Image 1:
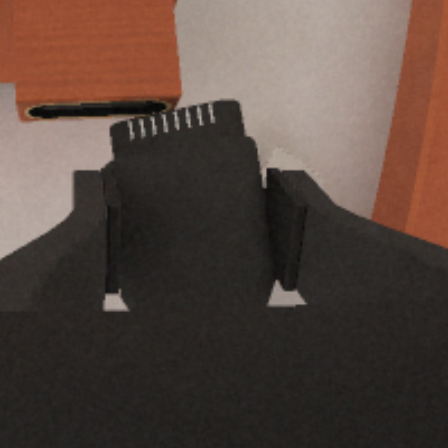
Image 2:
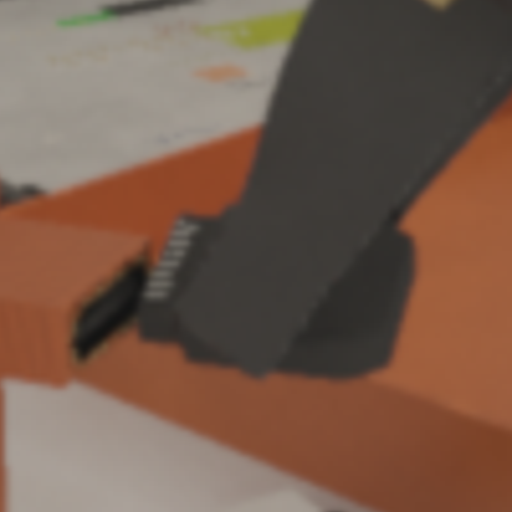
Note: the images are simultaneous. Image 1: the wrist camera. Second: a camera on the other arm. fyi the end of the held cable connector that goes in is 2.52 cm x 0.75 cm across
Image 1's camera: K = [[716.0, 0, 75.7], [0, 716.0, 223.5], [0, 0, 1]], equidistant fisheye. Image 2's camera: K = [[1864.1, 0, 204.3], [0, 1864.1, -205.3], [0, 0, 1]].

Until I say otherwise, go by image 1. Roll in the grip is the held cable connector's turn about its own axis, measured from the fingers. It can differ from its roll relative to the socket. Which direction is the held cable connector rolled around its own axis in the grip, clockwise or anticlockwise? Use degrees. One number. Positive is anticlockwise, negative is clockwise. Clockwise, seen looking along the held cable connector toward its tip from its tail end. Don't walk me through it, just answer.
+22
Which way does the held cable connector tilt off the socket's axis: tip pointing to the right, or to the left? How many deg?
Left, 4 degrees
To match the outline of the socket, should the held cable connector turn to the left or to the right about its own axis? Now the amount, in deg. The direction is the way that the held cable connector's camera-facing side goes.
Right, 22 degrees
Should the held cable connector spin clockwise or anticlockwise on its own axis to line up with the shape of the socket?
Clockwise
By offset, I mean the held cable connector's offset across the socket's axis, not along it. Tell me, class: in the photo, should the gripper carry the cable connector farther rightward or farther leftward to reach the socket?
It should carry it farther leftward.
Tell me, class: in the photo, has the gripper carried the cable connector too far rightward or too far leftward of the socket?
It has carried it too far rightward.
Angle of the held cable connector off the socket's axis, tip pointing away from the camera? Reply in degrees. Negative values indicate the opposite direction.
0
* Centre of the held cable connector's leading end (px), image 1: [173, 115]
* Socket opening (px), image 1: [97, 109]
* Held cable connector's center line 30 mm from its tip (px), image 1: [197, 275]
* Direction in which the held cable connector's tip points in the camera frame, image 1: [-0.12, -0.98, 0.17]
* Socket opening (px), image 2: [112, 310]
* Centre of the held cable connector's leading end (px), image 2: [161, 275]
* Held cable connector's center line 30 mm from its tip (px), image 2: [348, 294]
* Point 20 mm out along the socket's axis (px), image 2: [236, 329]
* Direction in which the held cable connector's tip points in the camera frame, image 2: [-0.94, -0.01, 0.33]
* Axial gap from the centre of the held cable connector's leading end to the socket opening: 1.8 mm
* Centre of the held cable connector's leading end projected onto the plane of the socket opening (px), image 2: [151, 274]
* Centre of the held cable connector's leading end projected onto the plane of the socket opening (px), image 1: [173, 106]
